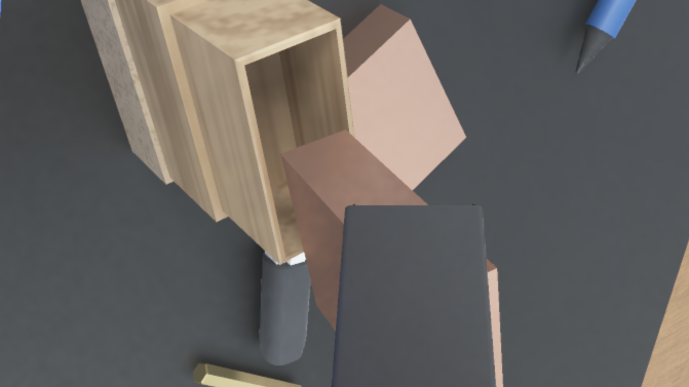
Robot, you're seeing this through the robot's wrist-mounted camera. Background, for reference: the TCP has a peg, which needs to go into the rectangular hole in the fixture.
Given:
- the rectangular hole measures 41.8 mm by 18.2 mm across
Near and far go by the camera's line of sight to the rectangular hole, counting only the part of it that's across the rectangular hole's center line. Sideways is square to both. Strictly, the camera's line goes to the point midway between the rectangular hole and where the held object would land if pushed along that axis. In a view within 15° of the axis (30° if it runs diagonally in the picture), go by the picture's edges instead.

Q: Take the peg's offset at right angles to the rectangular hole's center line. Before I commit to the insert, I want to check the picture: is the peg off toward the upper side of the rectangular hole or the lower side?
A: It's off toward the lower side in the picture.
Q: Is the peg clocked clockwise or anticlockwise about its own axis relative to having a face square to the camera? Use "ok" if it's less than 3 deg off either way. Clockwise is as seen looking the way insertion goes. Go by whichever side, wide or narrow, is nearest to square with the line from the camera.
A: Clockwise
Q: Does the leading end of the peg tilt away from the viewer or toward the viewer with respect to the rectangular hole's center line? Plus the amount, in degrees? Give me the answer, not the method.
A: Away, 7.7 deg
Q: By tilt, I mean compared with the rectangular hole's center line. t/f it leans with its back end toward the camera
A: true
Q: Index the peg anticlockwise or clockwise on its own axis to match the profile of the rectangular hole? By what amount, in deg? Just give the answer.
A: Clockwise, 0.8 deg
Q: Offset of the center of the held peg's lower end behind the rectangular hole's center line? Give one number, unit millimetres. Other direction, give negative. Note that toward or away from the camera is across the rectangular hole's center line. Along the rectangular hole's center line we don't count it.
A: 13
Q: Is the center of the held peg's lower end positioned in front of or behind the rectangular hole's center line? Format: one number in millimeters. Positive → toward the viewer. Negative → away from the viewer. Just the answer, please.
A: -13
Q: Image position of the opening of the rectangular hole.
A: (309, 150)
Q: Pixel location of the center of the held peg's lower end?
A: (330, 223)
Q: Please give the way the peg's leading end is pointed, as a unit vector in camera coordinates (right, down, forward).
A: [-0.49, -0.52, 0.70]
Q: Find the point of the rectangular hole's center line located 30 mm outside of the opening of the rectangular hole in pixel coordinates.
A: (410, 226)
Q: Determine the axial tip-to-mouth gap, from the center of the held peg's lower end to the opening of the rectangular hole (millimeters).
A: 4 mm
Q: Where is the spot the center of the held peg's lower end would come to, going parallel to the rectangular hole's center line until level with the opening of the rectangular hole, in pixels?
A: (320, 214)
